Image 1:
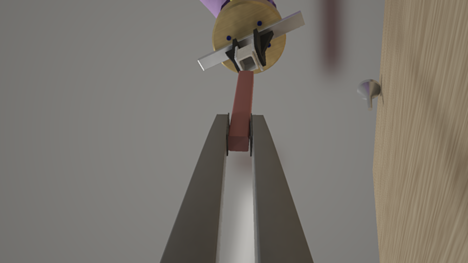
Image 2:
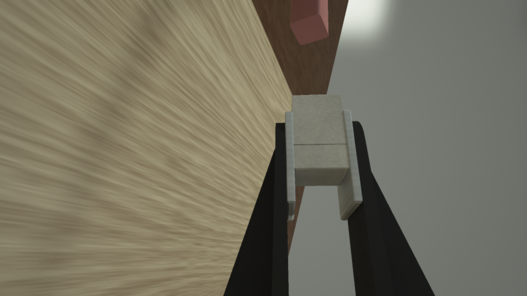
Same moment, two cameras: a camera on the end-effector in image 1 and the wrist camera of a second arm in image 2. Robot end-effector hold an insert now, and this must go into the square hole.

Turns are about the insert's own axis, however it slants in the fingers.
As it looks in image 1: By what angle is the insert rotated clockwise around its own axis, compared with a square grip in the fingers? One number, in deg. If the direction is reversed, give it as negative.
-3
